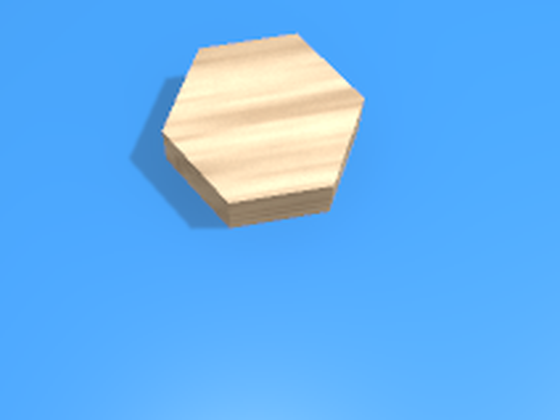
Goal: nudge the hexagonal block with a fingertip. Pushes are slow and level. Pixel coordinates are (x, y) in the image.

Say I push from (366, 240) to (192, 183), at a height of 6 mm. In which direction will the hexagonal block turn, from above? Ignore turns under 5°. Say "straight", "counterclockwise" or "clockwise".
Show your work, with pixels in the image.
In the image, it goes mostly left.
The center of mass is at (263, 129). Projected to the push's height, it's at (263, 134).
The push's line passes below the center of mass.
Pushing left, below the center of mass, turns it clockwise.
Answer: clockwise
